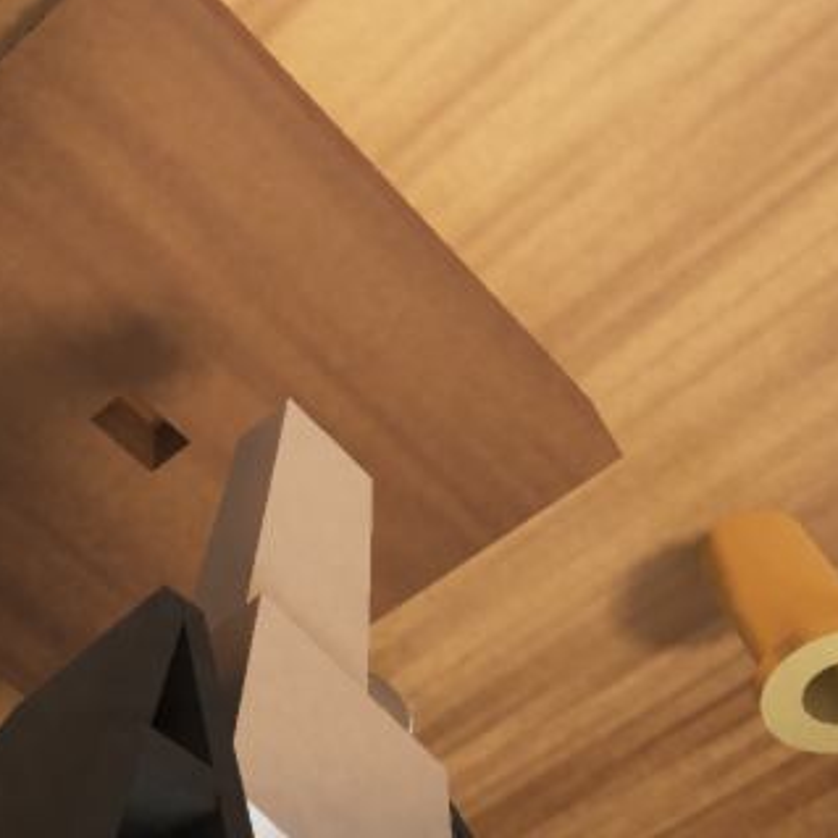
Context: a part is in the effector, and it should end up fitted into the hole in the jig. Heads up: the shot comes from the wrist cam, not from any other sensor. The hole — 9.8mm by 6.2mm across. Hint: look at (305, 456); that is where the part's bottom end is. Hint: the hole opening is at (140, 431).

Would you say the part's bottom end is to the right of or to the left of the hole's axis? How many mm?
15 mm right

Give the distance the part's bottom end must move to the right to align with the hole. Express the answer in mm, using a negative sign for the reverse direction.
-15

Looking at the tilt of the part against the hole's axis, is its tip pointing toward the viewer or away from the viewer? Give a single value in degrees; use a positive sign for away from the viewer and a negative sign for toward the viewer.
6.9

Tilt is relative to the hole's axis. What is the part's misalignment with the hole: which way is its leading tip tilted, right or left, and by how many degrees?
Right, 8.6 degrees

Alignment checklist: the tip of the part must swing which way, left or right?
left
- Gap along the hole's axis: 30 mm
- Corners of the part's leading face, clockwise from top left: (247, 437), (289, 402), (363, 475), (321, 509)
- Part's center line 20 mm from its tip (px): (278, 631)
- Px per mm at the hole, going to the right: 9.0

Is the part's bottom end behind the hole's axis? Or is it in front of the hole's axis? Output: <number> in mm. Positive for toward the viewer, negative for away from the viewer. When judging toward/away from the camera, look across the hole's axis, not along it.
20
